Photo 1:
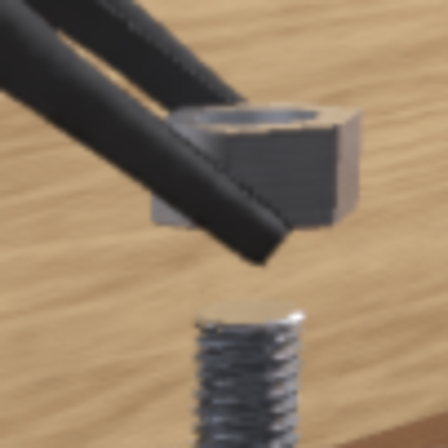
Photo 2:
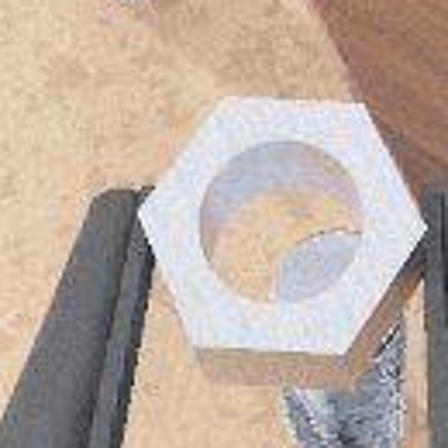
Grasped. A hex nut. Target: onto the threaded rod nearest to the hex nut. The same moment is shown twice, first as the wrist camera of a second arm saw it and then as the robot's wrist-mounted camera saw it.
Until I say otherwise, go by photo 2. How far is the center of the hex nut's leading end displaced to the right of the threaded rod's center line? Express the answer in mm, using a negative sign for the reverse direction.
-3.0
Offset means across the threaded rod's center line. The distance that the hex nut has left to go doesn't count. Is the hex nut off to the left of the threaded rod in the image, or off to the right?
It's off to the left.
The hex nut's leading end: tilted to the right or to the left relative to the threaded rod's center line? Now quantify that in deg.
right, 2°
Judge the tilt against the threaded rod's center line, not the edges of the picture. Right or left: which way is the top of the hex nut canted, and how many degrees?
Left, 2 degrees
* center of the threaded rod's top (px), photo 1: [248, 310]
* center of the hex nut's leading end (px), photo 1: [254, 217]
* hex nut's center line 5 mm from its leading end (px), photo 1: [256, 158]
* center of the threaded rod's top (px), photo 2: [337, 295]
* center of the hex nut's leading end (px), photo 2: [290, 264]
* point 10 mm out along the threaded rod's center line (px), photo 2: [335, 247]
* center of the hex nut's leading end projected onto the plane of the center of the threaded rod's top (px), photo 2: [294, 299]
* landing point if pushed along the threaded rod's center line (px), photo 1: [251, 302]
